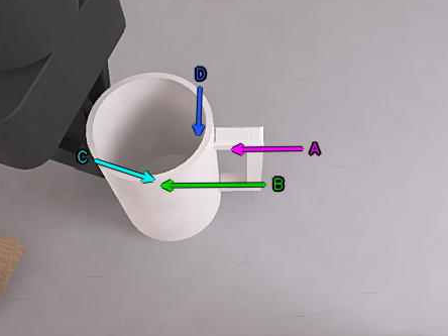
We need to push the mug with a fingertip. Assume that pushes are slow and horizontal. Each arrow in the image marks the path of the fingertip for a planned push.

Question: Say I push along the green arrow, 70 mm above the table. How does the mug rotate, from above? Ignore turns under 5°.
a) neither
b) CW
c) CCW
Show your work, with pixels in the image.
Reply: The push goes from [264, 184] to [163, 185].
In the image, it goes mostly left.
The center of mass is at [174, 168]. Projected to the push's height, it's at [168, 148].
The push's line passes below the center of mass.
Pushing left, below the center of mass, turns it clockwise.
Answer: b
